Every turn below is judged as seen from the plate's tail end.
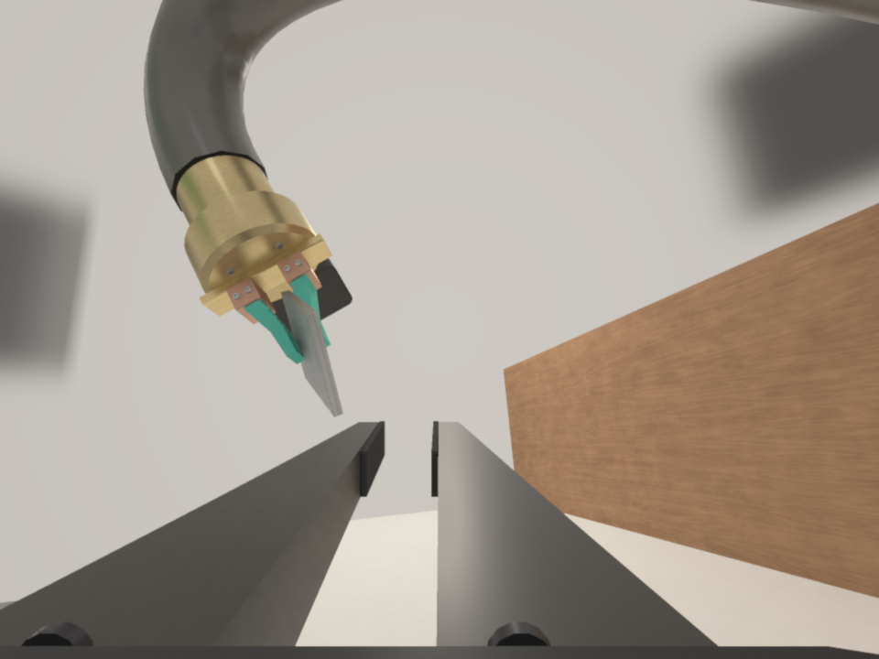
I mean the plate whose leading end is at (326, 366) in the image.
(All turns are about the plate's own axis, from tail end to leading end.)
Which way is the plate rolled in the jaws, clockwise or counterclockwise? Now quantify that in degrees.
17° counterclockwise
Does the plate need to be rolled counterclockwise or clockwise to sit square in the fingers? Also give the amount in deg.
17° clockwise
